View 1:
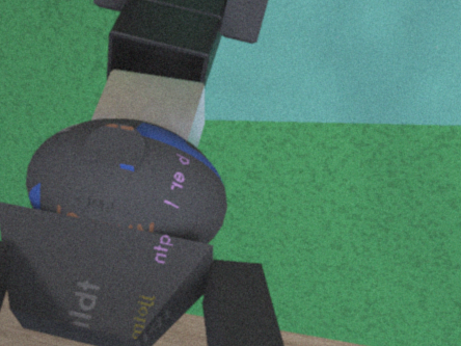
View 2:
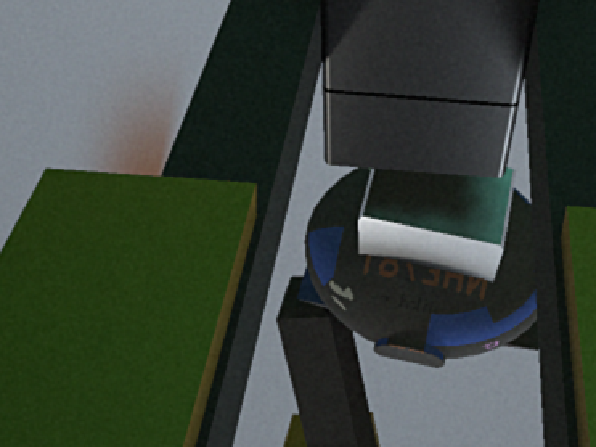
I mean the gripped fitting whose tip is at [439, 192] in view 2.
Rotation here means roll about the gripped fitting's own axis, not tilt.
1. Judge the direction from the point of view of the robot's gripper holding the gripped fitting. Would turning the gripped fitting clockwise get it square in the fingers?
Yes

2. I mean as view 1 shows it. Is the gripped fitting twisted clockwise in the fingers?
No

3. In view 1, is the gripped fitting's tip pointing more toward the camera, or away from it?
Away
